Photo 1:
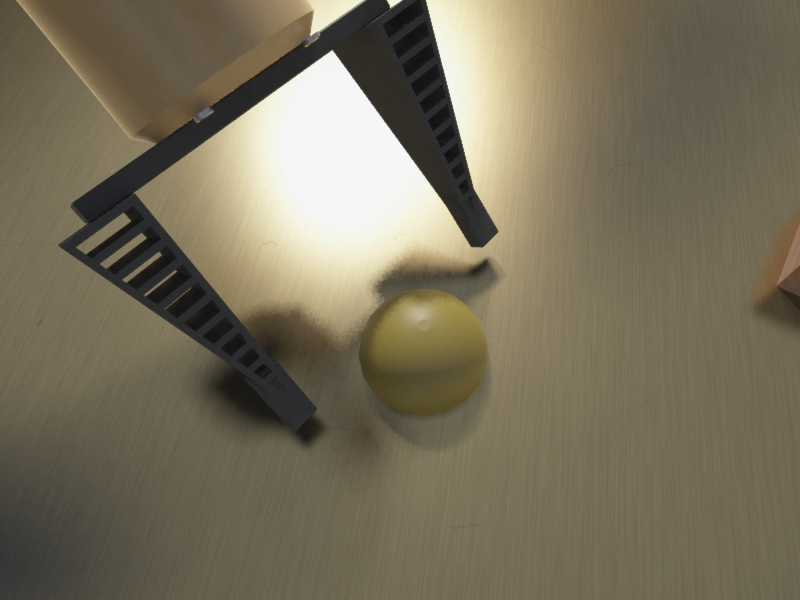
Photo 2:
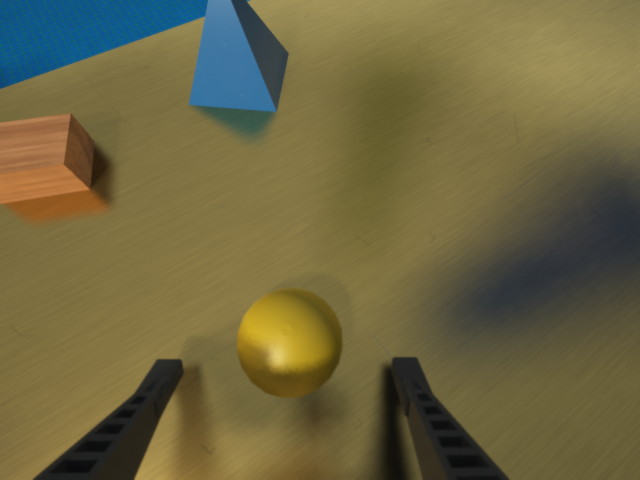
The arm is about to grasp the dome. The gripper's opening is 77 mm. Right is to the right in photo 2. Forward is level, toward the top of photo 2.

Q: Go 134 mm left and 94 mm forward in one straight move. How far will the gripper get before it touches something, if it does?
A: About 24 mm
